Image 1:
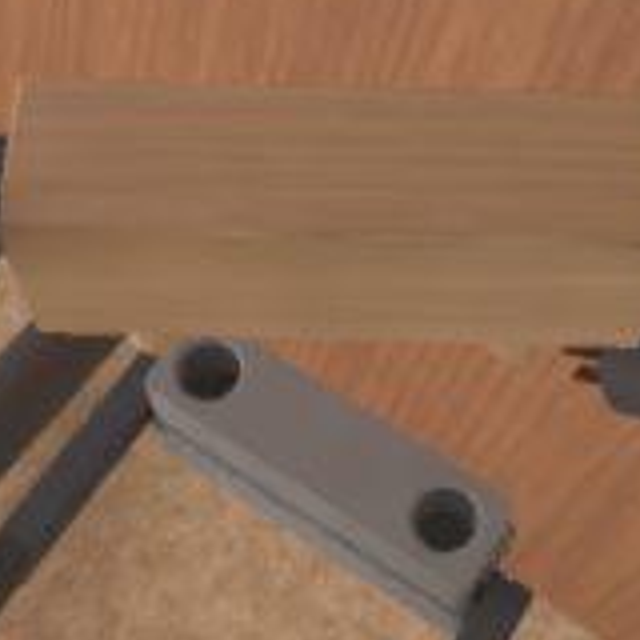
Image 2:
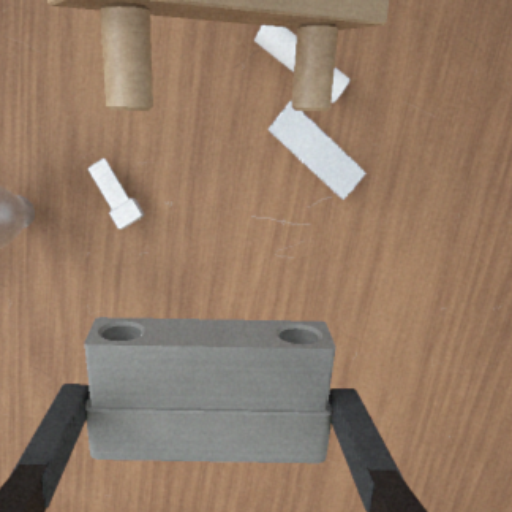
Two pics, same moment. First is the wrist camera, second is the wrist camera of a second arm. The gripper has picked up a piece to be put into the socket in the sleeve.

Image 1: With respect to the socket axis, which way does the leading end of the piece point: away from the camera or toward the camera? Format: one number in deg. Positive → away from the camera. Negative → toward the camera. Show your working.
Leading end at [340, 328]
30 mm back along its center line: [341, 200]
If it were straight, that would be at [331, 215]
The difference has a component of 14.3 px away from the camera
At about 9.58 px/mm, that's 14.3 / 9.58 = 1.5 mm
Its tail end leans asin(1.5 / 30) = 3° that way, so its leading end points toward the camera
Answer: -3
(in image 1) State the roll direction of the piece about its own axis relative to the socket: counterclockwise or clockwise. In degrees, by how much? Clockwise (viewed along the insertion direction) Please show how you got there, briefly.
Across its leading end, its midline runs from [128, 322] to [551, 333]
Matched to the socket, that would run from [169, 225] to [524, 439]
So it's rolled about 32° counterclockwise
Answer: Counterclockwise, 32 degrees
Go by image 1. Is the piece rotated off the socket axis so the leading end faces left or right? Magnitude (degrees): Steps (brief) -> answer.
Leading end at [340, 328]
30 mm back along its center line: [341, 200]
If it were straight, that would be at [331, 215]
The difference has a component of 11.7 px right
At about 10.62 px/mm, that's 11.7 / 10.62 = 1.1 mm
Its tail end leans asin(1.1 / 30) = 2° that way, so its leading end points left
Answer: Left, 2 degrees
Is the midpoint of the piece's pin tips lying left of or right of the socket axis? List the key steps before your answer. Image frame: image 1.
Leading end at [340, 328], socket at [325, 441]
Gap along the axis ≈ 45.1 mm
Pushed straight in, it lands at [348, 440]
Its miss has a component of 23.8 px right
Scale that way ≈ 7.05 px/mm
Offset = 23.8 / 7.05 = 3.4 mm
Answer: Right
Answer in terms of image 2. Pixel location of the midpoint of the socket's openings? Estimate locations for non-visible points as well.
[210, 332]
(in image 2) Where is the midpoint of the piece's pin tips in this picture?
[228, 110]
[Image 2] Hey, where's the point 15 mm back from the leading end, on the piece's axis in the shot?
[230, 15]
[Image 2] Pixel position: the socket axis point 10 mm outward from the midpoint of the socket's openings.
[211, 290]
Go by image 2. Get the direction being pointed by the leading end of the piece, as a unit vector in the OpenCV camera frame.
[-0.01, 0.89, 0.45]
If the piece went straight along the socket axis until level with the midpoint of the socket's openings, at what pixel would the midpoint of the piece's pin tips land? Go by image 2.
[222, 328]
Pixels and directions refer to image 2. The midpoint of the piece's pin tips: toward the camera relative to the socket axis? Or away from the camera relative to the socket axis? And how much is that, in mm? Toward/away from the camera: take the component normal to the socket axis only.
Away, 2.0 mm
